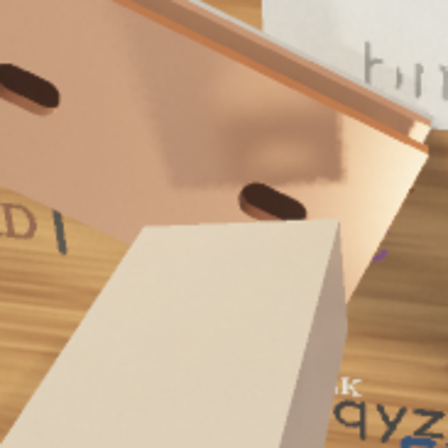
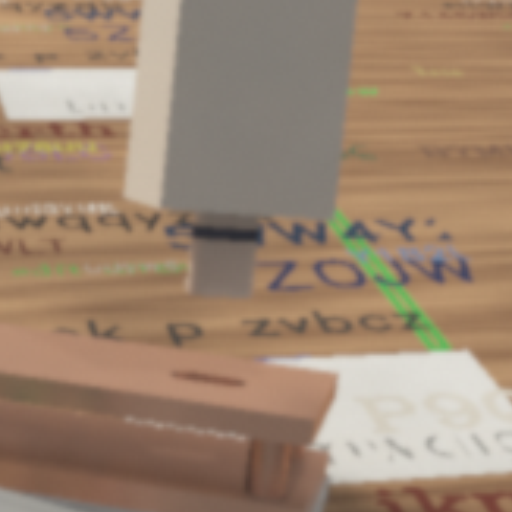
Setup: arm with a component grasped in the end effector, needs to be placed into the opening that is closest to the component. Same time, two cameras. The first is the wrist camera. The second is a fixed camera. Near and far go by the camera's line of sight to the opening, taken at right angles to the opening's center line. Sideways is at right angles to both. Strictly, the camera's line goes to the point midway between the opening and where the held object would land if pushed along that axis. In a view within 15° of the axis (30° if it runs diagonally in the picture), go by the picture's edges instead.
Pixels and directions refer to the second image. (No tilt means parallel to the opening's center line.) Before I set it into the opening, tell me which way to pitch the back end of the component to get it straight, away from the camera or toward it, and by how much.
Toward the camera by 2°
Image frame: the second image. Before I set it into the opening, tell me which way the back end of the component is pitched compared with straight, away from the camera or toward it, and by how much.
Away from the camera by 2°
